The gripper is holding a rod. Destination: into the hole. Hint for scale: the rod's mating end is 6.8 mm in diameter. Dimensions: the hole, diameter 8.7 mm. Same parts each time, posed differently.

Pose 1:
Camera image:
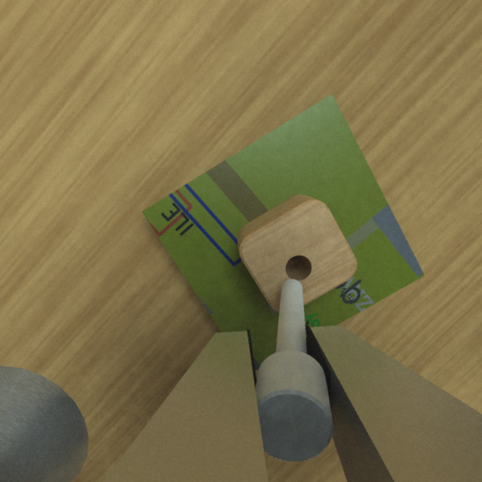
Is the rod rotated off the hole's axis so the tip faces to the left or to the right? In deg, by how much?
right, 10 deg
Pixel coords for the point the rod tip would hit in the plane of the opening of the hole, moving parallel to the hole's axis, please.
(290, 286)

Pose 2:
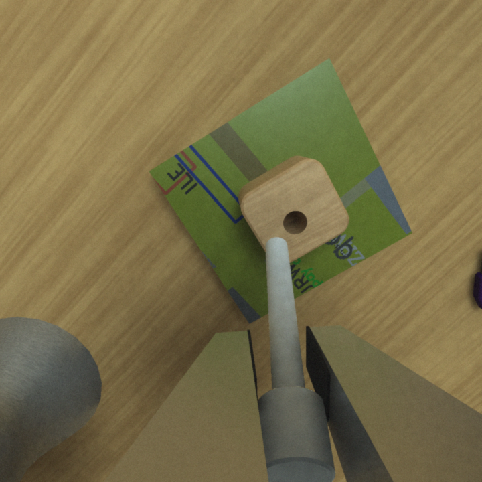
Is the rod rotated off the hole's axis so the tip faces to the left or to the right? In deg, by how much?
right, 4 deg
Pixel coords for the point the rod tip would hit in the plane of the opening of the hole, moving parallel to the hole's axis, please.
(269, 231)
